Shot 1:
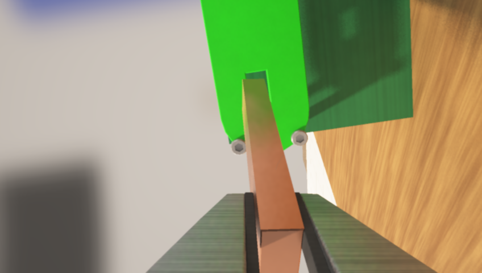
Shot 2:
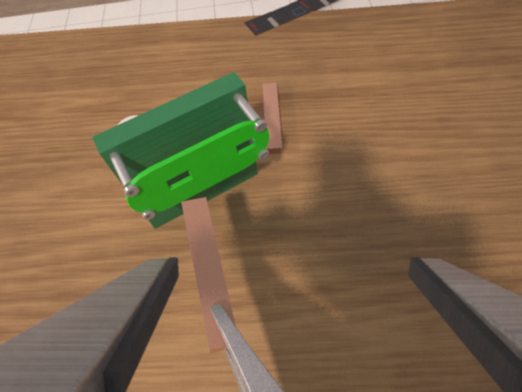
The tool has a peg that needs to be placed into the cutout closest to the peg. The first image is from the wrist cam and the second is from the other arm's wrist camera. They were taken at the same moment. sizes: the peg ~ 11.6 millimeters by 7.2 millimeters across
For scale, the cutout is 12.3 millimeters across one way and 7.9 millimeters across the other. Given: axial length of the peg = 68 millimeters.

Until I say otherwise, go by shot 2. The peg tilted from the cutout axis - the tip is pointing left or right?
Right
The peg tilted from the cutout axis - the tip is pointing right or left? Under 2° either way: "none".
Right
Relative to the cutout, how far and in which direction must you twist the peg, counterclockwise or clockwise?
Twist it 9° counterclockwise.
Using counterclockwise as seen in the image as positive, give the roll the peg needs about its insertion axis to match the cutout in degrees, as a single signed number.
9
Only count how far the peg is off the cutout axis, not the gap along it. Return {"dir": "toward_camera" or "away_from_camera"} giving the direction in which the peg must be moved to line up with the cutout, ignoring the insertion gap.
{"dir": "away_from_camera"}
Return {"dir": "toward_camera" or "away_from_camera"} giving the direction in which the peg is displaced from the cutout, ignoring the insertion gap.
{"dir": "toward_camera"}
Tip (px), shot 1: (253, 94)
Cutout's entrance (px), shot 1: (258, 87)
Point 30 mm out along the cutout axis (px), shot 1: (263, 101)
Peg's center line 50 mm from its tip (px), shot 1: (269, 189)
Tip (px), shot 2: (194, 203)
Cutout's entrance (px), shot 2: (179, 180)
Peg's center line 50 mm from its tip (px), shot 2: (215, 304)
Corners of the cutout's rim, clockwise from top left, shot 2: (166, 181), (188, 170), (192, 178), (170, 189)
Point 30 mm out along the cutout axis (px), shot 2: (205, 225)
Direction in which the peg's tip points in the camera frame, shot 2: [-0.27, -0.82, 0.50]
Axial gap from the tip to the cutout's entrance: 17.8 mm
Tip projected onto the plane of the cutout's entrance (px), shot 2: (179, 176)
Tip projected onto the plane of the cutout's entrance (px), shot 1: (251, 87)
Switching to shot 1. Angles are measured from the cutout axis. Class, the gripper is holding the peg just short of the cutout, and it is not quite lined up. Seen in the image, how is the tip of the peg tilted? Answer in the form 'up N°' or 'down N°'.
up 15°
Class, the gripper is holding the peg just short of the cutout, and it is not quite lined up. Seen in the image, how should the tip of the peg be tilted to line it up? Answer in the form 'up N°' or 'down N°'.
down 15°
